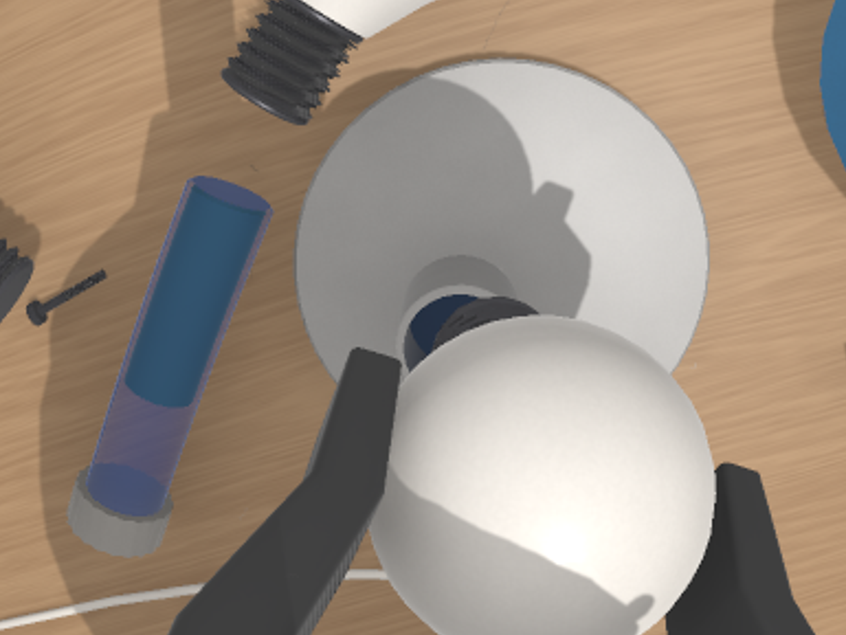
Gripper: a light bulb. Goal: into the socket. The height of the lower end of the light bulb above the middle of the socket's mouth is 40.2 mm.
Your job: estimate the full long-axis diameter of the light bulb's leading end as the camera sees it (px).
119 px
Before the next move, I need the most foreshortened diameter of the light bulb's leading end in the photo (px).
110 px
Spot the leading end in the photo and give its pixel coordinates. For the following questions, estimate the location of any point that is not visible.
[494, 356]
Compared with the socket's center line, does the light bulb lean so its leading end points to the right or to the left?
left
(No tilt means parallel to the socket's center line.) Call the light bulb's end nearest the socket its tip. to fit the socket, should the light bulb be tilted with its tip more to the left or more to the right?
right
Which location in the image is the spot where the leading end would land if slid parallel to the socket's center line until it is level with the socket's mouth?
[489, 302]
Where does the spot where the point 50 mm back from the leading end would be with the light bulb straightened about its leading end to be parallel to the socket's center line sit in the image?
[504, 462]
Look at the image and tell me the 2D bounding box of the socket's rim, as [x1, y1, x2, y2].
[403, 294, 516, 401]
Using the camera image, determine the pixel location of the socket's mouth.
[460, 349]
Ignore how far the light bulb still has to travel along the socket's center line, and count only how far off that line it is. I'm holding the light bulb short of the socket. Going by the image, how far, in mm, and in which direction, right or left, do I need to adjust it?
7.3 mm, left
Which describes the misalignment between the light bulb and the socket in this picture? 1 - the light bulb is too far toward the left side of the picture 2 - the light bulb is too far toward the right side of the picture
2
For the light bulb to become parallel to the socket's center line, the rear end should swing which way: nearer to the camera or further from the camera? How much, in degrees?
nearer, 1.7°
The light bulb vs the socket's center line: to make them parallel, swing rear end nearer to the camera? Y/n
yes
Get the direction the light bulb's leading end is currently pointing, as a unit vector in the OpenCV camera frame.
[-0.14, -0.44, 0.89]
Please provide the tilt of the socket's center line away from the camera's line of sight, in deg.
18.2°
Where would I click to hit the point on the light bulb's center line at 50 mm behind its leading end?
[532, 470]
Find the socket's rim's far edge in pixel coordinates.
[462, 401]
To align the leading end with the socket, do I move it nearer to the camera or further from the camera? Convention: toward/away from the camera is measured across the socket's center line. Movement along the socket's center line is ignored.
further
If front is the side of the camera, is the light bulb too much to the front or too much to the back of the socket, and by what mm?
Too much to the front, 11.3 mm.
